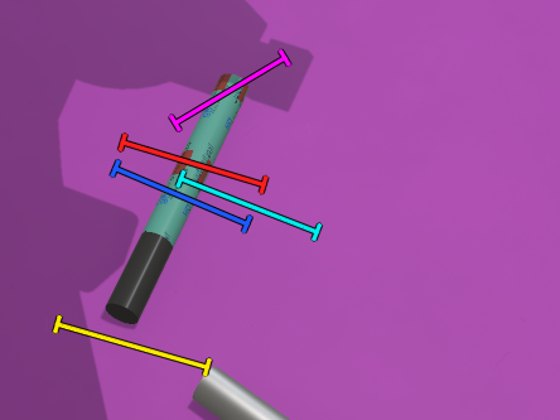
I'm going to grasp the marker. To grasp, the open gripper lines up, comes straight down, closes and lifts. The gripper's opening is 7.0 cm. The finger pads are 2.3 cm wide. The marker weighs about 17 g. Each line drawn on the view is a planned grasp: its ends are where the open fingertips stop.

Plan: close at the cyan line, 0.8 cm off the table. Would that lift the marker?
No.
